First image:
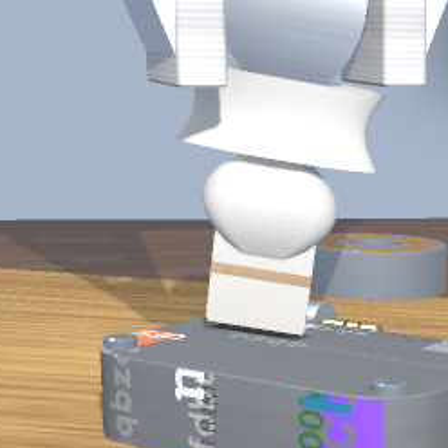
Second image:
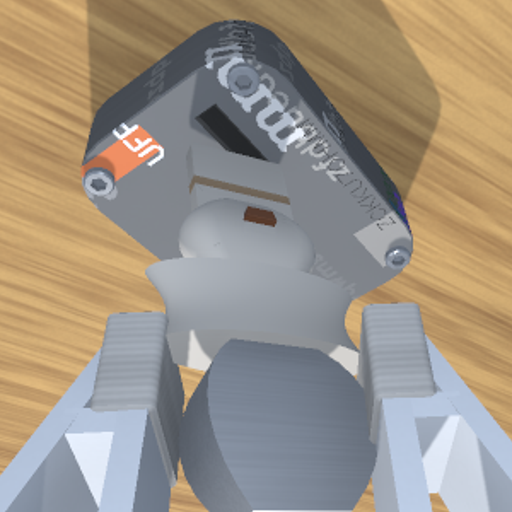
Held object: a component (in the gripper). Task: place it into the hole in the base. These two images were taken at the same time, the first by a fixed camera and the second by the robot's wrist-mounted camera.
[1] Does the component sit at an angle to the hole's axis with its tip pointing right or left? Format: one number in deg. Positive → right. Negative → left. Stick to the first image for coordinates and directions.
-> -7

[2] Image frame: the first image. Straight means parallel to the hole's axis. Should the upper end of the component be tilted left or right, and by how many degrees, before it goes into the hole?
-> Left, 7 degrees

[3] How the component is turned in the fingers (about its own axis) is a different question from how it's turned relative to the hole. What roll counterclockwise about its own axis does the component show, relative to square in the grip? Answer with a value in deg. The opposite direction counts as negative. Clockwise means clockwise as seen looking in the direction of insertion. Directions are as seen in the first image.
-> -25

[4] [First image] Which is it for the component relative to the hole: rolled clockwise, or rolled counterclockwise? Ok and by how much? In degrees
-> counterclockwise, 30 deg

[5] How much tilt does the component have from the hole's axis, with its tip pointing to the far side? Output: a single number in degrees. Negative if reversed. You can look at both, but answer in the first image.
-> 5

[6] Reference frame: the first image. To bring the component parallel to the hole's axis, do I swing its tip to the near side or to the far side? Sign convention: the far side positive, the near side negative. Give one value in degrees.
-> -5

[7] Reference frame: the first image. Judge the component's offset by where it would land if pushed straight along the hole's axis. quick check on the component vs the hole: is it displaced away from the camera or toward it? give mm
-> toward the camera, 2 mm

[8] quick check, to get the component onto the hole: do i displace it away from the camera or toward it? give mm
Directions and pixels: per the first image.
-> away from the camera, 2 mm
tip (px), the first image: (255, 326)
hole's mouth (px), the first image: (259, 331)
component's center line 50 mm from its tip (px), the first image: (291, 25)
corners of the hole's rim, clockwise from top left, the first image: (212, 326), (225, 323), (307, 336), (296, 339)
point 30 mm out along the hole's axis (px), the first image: (258, 155)
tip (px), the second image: (234, 158)
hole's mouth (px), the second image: (240, 148)
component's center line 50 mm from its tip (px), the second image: (275, 406)
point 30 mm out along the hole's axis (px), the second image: (244, 263)
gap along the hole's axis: 1 mm
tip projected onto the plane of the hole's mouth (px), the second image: (234, 154)
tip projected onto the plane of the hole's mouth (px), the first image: (255, 333)
